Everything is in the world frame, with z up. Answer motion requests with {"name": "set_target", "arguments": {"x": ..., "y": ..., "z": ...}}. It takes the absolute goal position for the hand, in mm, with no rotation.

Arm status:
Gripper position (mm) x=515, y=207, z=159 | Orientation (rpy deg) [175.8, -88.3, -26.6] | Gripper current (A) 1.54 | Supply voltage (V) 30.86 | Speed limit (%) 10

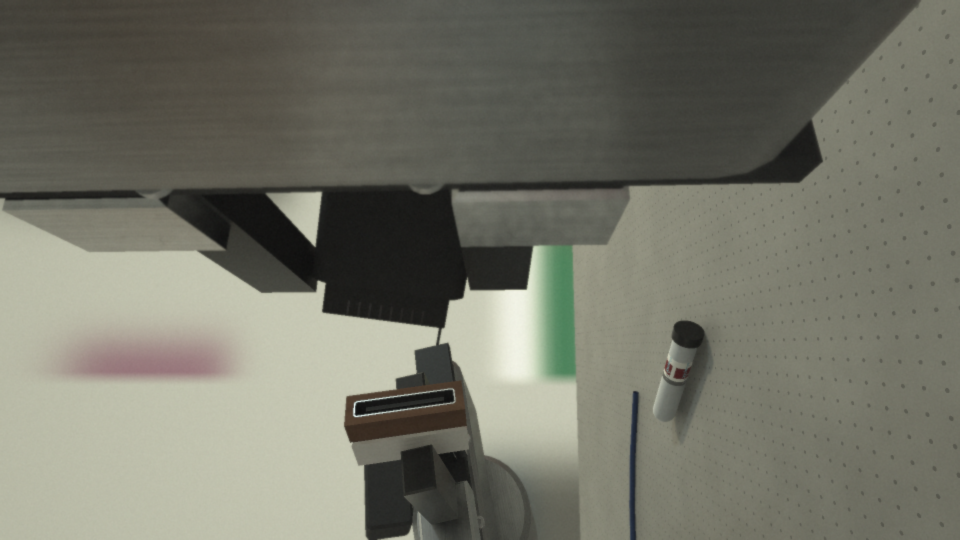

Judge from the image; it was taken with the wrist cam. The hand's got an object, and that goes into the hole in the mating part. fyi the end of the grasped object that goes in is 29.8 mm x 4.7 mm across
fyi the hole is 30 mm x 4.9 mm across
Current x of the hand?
515
